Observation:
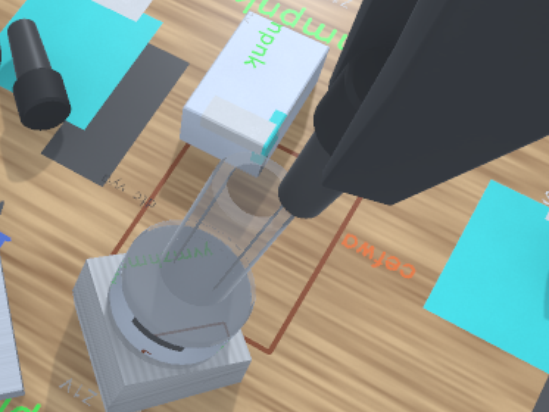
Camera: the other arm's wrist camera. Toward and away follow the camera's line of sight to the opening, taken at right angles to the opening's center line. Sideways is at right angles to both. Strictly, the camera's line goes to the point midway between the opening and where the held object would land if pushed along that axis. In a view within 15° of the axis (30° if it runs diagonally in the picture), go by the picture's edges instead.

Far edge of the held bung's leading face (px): x=313, y=180
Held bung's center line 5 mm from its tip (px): x=311, y=185

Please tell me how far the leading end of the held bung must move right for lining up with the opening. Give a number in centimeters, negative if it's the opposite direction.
-0.86
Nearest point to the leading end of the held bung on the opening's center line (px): x=259, y=185

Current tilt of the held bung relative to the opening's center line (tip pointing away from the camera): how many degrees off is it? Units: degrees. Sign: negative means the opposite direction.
4

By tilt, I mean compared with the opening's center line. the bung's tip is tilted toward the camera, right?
no
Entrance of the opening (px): x=256, y=190
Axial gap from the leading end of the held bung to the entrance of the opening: 0.18 cm
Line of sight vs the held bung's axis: 39°
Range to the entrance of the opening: 18.1 cm
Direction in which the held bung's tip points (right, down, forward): [-0.19, 0.35, 0.92]
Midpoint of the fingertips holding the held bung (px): x=357, y=144
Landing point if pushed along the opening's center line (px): x=297, y=200
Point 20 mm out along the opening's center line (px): x=297, y=134
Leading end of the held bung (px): x=301, y=196
